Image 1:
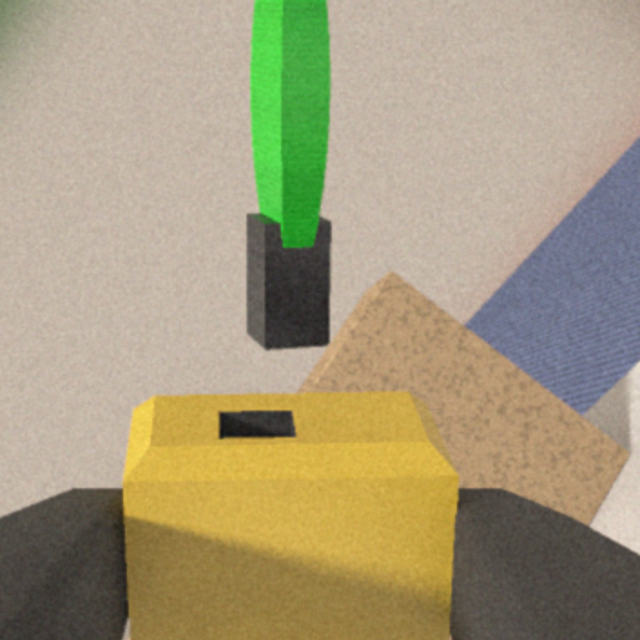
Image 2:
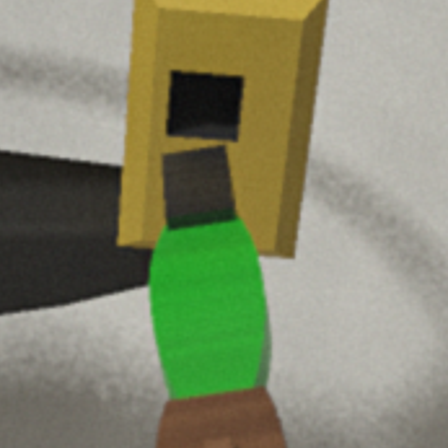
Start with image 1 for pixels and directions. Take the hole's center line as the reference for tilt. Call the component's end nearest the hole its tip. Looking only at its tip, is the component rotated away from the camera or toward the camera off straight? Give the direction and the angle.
Toward the camera, 4°

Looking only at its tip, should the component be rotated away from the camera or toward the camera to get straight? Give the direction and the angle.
Away from the camera, 4°

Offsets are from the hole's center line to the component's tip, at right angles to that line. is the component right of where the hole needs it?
yes

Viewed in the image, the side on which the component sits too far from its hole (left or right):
Right
